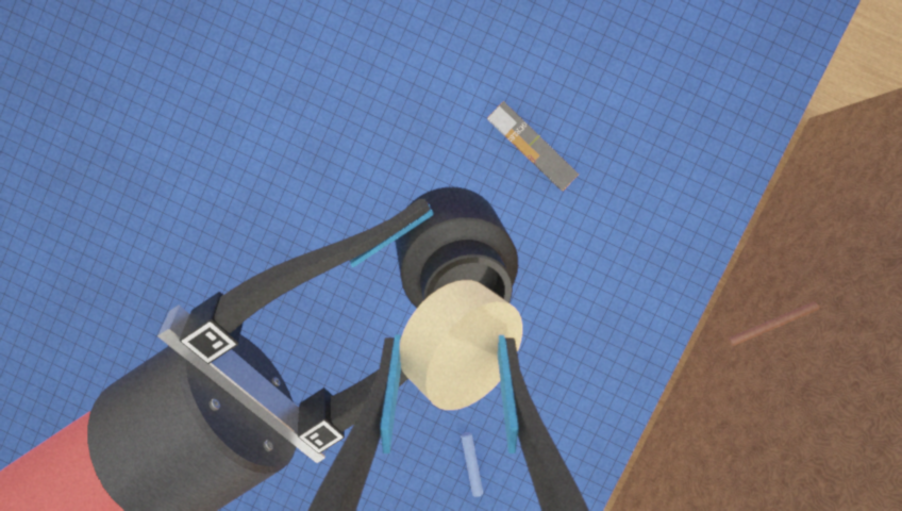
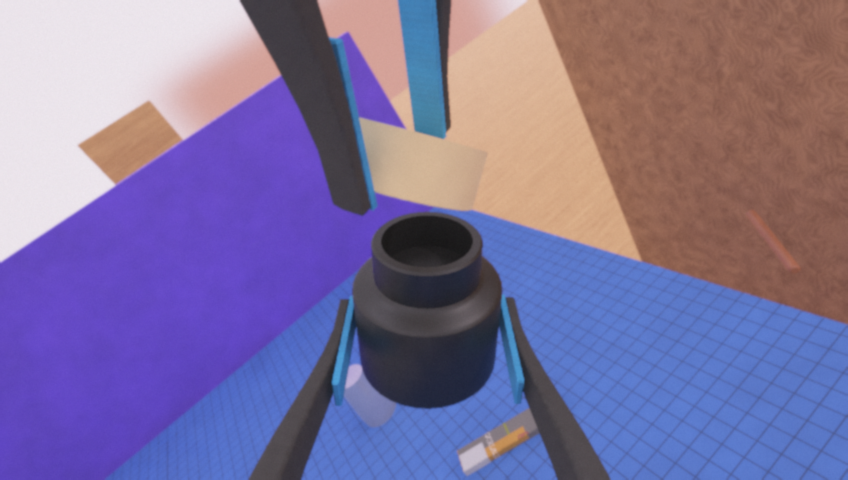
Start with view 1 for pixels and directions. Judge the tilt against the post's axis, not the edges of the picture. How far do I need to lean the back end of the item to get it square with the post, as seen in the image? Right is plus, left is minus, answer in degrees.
-26°
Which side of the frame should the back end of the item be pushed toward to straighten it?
Left
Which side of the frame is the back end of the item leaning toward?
Right
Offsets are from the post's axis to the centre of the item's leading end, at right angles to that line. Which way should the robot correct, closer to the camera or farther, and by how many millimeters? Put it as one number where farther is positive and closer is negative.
+4.3 mm
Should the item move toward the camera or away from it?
away
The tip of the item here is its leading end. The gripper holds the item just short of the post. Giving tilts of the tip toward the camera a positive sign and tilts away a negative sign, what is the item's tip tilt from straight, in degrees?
+9°
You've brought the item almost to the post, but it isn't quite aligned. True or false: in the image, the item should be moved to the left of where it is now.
False
